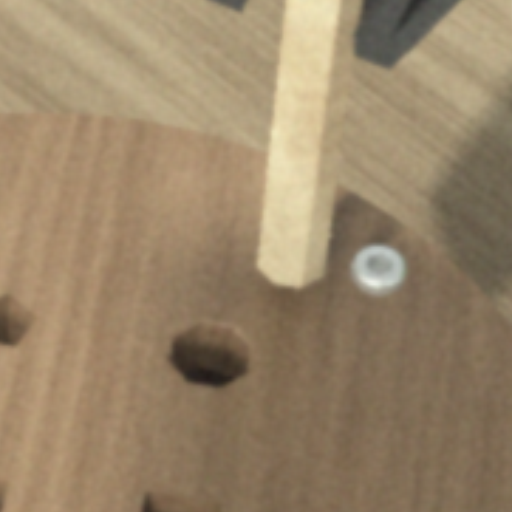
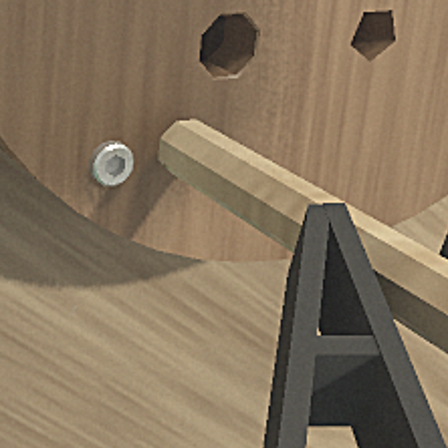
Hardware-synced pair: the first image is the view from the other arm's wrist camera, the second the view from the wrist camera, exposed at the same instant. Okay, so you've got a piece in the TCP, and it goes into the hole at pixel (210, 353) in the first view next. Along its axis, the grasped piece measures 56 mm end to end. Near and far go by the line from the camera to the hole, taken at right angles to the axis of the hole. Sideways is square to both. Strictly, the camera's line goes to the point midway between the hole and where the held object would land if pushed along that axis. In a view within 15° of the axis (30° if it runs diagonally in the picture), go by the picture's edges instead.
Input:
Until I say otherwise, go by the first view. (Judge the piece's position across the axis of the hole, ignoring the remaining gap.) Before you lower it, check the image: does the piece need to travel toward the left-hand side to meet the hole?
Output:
Yes
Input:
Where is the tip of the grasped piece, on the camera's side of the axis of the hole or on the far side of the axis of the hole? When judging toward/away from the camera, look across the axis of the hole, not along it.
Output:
far side
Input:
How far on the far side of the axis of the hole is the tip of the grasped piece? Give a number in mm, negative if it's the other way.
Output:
12
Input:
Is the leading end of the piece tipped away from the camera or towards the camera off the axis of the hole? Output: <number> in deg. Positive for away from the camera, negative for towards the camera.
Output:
0
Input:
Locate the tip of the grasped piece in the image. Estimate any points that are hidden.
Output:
(291, 263)
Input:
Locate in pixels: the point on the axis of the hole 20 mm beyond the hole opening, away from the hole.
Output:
(222, 225)
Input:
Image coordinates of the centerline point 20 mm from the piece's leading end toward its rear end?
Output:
(307, 134)
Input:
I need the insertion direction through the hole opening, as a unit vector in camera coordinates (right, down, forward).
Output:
[-0.04, 0.70, 0.72]
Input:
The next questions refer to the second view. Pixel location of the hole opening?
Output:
(229, 46)
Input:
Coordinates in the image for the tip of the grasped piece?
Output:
(181, 145)
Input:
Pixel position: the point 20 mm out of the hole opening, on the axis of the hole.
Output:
(322, 86)
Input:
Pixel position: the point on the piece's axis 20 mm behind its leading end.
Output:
(268, 197)
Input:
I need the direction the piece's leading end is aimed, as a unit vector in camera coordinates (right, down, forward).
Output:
[-0.31, -0.37, 0.88]
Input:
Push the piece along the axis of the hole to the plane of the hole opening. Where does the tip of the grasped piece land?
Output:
(173, 140)
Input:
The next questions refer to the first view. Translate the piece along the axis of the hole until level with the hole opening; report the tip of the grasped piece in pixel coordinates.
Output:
(290, 275)
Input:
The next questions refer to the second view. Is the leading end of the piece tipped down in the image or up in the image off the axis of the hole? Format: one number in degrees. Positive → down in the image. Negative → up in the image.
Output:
0
